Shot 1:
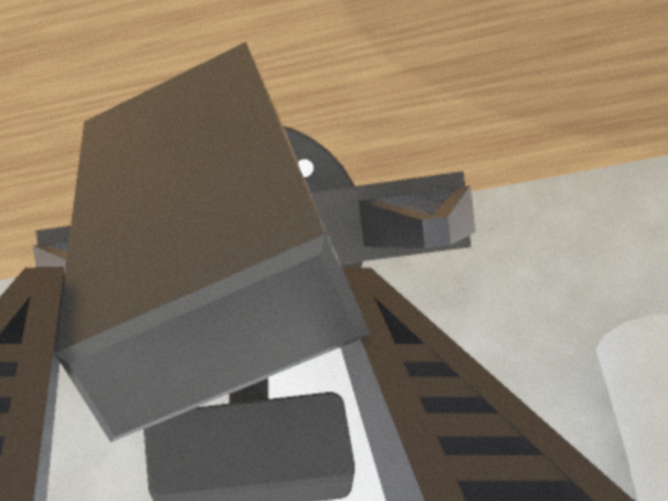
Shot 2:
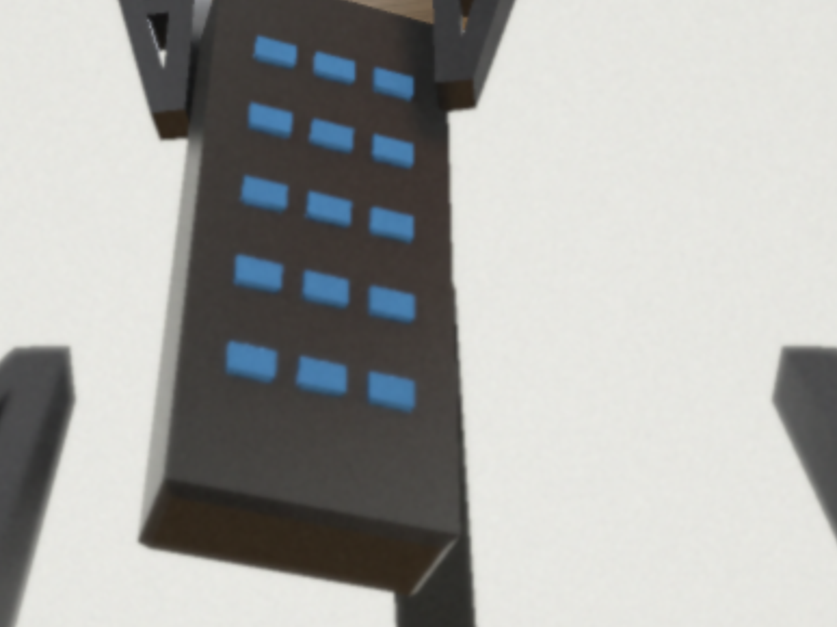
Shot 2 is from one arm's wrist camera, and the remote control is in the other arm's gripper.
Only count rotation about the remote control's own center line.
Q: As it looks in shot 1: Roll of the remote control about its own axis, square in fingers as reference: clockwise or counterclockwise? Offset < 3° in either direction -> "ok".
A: Counterclockwise
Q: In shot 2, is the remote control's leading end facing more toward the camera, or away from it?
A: Toward
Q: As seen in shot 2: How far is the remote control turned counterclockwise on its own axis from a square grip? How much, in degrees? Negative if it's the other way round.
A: -27
